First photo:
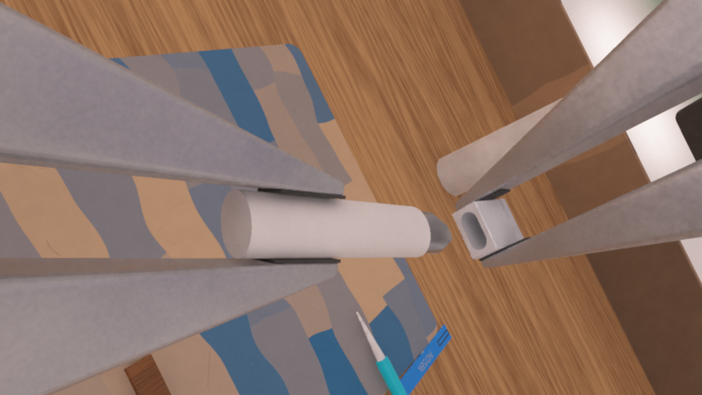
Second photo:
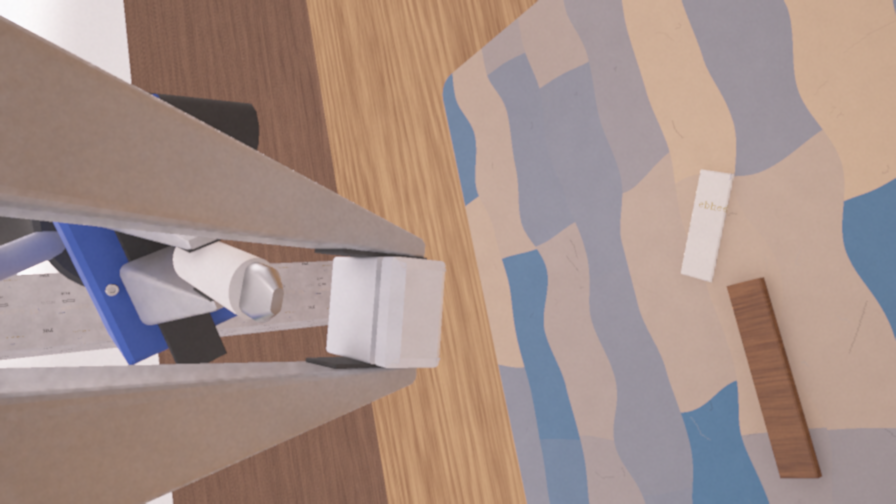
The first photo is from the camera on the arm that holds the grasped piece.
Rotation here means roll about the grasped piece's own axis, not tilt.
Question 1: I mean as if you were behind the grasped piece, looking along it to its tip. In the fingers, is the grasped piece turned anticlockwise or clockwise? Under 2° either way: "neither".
Anticlockwise
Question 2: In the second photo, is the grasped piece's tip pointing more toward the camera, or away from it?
Toward
